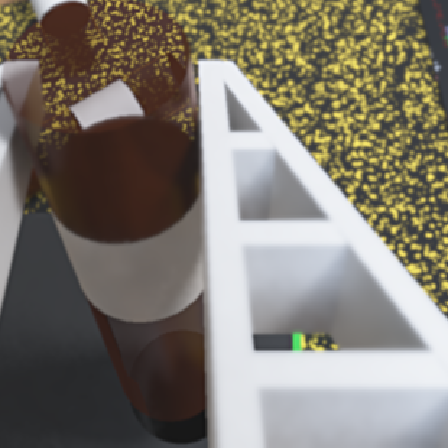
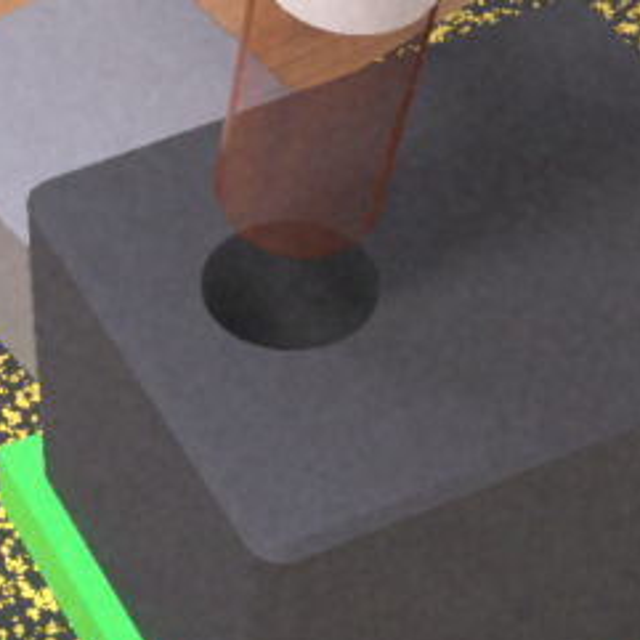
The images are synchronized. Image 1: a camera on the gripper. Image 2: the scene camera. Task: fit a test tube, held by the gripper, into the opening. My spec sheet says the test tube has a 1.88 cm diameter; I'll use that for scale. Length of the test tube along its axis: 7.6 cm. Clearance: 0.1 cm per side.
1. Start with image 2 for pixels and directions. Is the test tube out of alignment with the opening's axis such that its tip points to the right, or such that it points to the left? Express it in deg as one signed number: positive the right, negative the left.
-6

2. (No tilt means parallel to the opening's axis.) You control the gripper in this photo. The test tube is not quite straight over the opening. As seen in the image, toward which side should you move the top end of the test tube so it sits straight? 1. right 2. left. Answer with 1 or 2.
2

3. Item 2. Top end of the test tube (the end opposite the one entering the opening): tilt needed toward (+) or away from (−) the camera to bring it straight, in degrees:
-9°

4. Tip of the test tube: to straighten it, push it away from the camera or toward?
Toward

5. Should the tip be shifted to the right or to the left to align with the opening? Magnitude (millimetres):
0.2 mm left
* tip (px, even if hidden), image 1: (173,367)
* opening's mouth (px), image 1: (181,385)
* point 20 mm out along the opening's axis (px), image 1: (170,362)
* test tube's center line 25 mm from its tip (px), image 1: (156,300)
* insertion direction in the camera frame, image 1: [0.10, 0.53, 0.85]
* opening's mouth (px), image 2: (289,284)
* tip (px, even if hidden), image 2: (297,193)
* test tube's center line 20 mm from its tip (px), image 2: (324,77)
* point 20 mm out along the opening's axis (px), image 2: (297,156)
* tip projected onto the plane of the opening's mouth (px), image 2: (292,285)
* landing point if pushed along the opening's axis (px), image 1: (181,383)
